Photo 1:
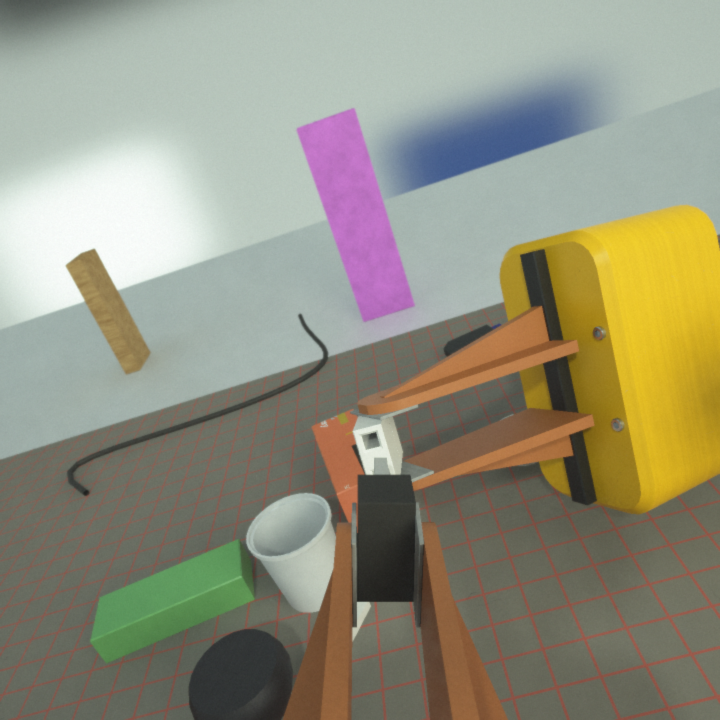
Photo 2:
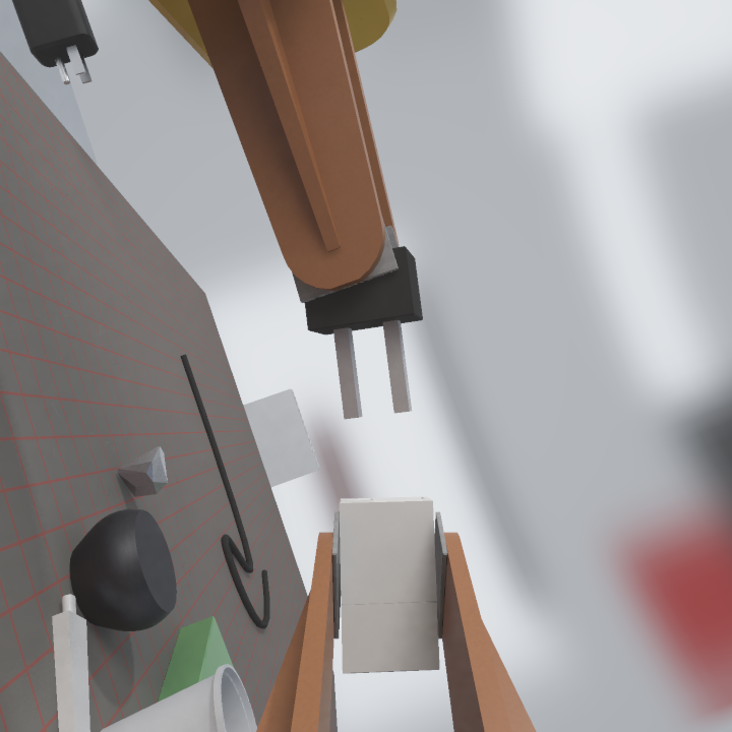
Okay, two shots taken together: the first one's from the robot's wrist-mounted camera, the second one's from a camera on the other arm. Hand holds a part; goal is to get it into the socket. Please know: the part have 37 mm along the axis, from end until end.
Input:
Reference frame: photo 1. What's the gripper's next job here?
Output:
Tilt the part's back end 7° left and 3° toward the camera, pivoting on its tip. Roll it 17° counterclockwise, as seen from its back end. Shift the part 3 mm left. Then push it straight in.
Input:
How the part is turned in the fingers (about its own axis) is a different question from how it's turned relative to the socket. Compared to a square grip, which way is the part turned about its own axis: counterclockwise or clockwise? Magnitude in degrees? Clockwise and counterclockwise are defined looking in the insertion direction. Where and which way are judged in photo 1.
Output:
0°
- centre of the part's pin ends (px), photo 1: [380, 483]
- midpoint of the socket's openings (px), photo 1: [375, 459]
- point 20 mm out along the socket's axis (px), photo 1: [370, 482]
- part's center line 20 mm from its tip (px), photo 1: [383, 517]
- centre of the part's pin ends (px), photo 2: [378, 415]
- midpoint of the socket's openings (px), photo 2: [384, 498]
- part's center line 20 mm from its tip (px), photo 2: [367, 330]
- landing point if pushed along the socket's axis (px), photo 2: [380, 499]
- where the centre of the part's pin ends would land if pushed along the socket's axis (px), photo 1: [384, 461]
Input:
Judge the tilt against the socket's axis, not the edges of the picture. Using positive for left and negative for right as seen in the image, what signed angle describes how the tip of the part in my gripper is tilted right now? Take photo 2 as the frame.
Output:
-5°
